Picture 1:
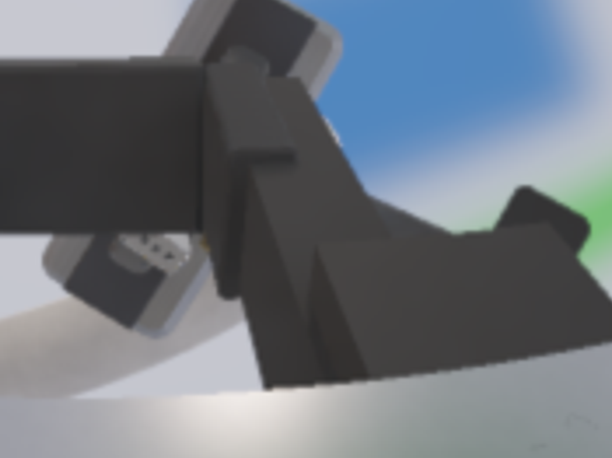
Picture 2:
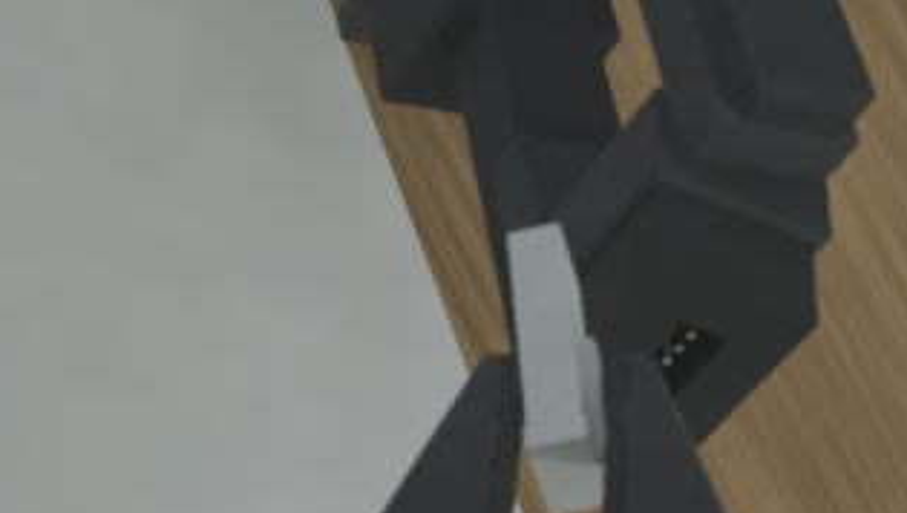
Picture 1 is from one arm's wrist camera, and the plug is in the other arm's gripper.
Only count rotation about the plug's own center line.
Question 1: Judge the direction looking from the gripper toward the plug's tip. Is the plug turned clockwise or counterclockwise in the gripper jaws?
counterclockwise
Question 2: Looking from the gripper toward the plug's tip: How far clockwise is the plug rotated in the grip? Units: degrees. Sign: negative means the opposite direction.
-8
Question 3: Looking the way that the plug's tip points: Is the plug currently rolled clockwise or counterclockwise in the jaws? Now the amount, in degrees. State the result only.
counterclockwise, 8 degrees
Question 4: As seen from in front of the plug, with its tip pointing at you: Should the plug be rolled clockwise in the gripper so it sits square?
no
